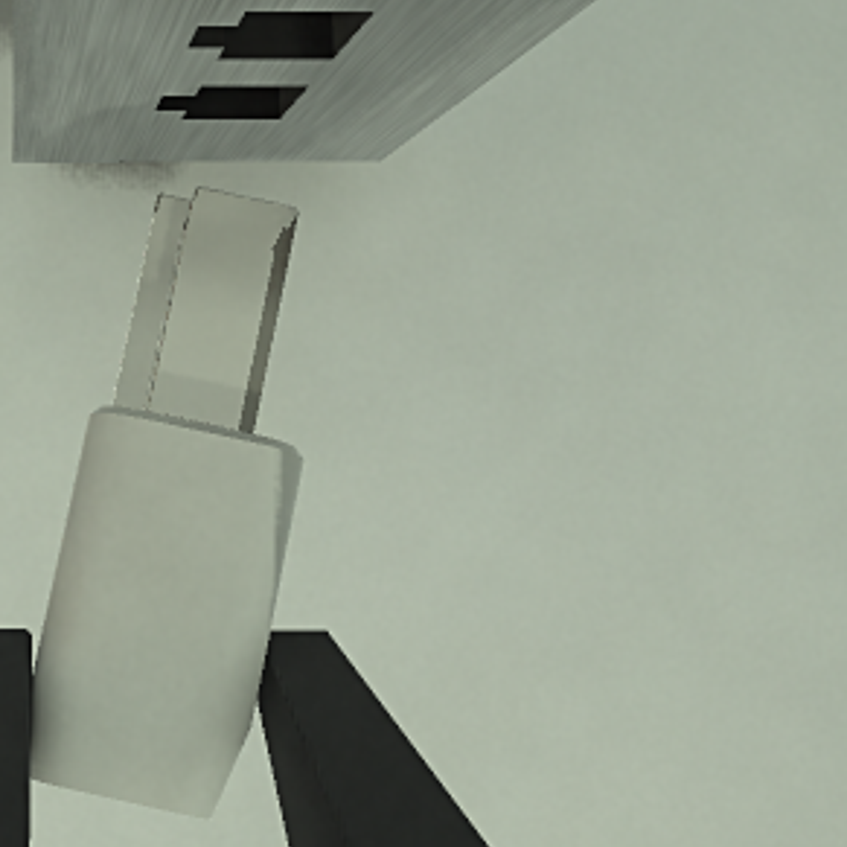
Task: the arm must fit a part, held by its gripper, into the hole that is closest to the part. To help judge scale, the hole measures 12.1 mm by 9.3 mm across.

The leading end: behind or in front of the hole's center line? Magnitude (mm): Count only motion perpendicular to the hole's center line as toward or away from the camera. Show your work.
Leading end at (237, 219), hole at (242, 103)
Gap along the axis ≈ 8.6 mm
Pushed straight in, it lands at (236, 89)
Its miss has a component of 14.4 px toward the viewer
Scale that way ≈ 2.87 px/mm
Offset = 14.4 / 2.87 = 5.0 mm
Answer: 5.0 mm in front

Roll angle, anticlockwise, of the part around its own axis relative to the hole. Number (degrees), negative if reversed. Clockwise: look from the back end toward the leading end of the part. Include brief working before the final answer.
Across its leading end, its midline runs from (172, 205) to (303, 232)
Matched to the hole, that would run from (172, 204) to (303, 233)
So it's rolled about 2° anticlockwise
Answer: 2

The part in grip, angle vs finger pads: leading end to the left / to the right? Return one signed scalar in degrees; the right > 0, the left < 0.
12

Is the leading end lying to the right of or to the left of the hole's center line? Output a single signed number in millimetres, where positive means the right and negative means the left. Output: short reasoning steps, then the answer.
Leading end at (237, 219), hole at (242, 103)
Gap along the axis ≈ 8.6 mm
Pushed straight in, it lands at (236, 89)
Its miss has a component of 5.5 px to the left
Scale that way ≈ 15.0 px/mm
Offset = 5.5 / 15.0 = 0.4 mm
Answer: -0.4

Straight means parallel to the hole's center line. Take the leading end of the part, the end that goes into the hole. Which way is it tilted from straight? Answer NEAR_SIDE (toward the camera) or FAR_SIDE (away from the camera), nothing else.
FAR_SIDE

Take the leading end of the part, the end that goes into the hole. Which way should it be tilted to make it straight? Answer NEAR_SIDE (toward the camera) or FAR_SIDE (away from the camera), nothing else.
NEAR_SIDE

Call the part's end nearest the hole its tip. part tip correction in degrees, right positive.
-12

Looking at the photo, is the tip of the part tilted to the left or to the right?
To the right.
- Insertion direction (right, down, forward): [0.00, -1.00, 0.02]
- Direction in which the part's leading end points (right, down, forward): [0.22, -0.97, 0.14]
